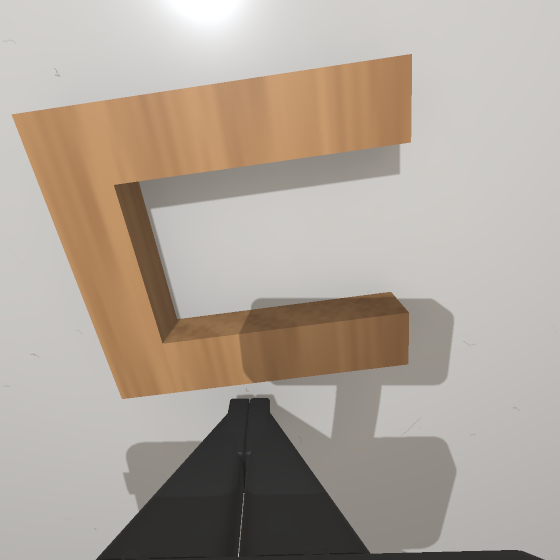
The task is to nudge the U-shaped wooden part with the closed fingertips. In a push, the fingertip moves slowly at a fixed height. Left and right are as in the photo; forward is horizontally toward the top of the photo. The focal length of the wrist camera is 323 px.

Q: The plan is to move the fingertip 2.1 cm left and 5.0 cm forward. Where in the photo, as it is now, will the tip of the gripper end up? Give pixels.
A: (178, 293)

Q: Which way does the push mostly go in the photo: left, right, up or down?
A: up

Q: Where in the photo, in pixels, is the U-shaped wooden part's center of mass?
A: (218, 253)

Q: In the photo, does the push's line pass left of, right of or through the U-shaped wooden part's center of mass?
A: Left of it

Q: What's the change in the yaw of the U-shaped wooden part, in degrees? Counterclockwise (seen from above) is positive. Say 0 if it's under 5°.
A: -14

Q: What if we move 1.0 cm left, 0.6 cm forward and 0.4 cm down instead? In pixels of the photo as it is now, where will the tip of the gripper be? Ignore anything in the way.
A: (223, 396)

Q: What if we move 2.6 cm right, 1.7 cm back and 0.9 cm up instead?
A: (321, 471)

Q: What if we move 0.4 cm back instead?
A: (251, 425)
